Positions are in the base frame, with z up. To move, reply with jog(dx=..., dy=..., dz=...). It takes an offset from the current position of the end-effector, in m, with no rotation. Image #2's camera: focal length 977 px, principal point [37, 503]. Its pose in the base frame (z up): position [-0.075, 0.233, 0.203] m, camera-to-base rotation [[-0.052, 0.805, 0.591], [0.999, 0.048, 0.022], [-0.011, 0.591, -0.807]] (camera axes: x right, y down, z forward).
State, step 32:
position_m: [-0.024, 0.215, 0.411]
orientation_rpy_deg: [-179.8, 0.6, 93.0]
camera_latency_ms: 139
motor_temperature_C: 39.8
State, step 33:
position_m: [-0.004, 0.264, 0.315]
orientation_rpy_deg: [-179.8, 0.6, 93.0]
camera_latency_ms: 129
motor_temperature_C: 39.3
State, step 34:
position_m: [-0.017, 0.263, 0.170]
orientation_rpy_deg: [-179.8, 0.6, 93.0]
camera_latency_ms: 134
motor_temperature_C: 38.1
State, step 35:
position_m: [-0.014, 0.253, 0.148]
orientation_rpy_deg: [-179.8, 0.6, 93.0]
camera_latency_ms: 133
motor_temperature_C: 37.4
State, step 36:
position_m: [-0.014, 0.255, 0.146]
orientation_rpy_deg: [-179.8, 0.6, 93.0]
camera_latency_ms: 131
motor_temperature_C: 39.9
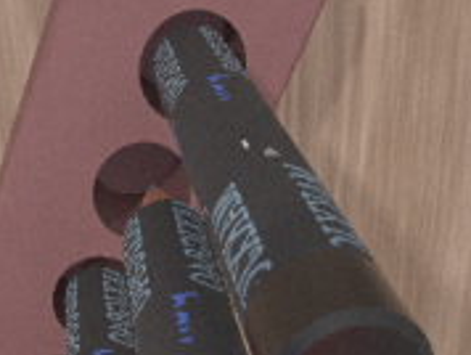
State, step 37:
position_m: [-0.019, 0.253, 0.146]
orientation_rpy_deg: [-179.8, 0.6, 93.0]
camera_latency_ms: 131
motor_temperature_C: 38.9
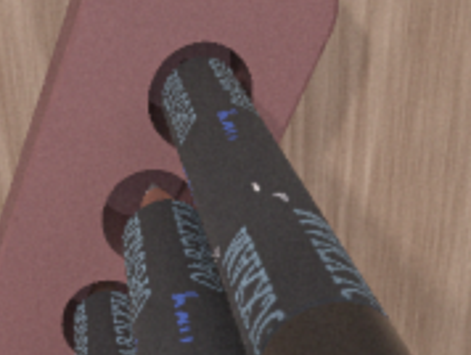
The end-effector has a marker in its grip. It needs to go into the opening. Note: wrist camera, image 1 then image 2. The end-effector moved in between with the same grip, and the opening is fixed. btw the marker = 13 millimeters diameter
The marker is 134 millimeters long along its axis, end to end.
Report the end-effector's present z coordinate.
0.146
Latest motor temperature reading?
38.9 C
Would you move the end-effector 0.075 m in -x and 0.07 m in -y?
jog(dx=-0.075, dy=-0.070, dz=0.000)
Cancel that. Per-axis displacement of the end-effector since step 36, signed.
[-0.005, -0.002, 0.000]
